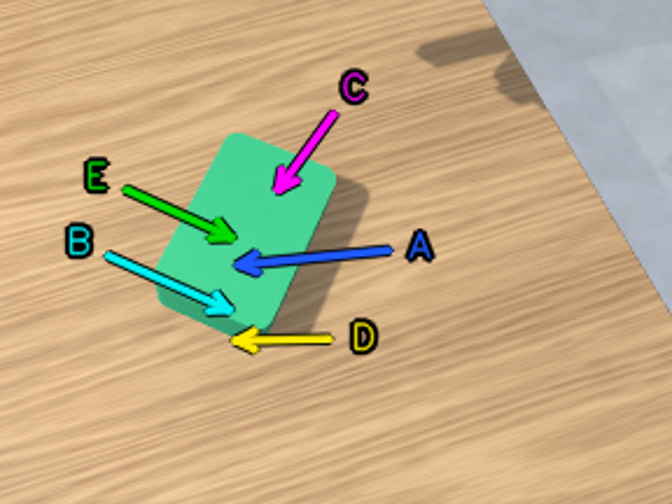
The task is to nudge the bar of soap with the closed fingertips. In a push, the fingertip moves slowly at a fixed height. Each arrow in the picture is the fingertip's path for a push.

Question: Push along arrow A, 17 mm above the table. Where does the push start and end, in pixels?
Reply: From [388, 250] to [238, 264]

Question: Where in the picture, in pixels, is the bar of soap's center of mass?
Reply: [245, 237]

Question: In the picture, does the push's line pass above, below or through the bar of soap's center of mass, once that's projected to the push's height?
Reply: Below it

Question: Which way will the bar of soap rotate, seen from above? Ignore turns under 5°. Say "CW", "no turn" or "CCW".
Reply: CW
